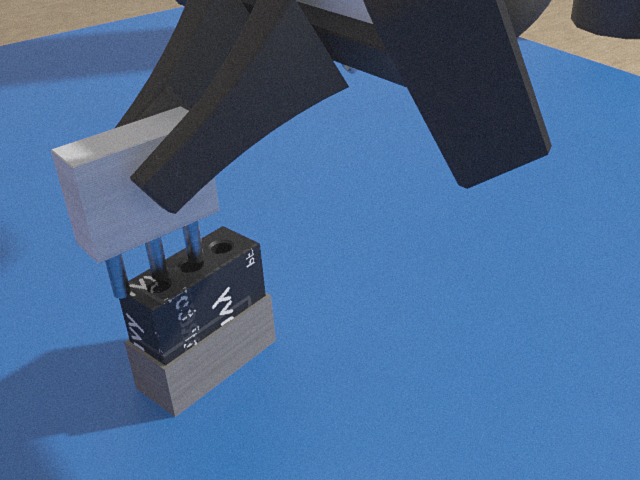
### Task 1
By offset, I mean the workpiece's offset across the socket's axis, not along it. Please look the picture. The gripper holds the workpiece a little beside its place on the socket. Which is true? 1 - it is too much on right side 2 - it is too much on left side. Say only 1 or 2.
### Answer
2
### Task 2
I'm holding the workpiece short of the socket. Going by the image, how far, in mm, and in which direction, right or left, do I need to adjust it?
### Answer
9 mm, right
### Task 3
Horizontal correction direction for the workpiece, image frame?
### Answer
right
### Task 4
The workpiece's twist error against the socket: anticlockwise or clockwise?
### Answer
The twist error is clockwise.
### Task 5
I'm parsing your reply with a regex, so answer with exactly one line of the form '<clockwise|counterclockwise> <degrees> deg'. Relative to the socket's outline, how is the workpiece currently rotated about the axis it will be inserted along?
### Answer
clockwise 9 deg
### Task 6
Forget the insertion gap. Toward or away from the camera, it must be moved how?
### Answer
Away from the camera
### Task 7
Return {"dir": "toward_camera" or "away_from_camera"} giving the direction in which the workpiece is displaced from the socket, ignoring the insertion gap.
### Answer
{"dir": "toward_camera"}
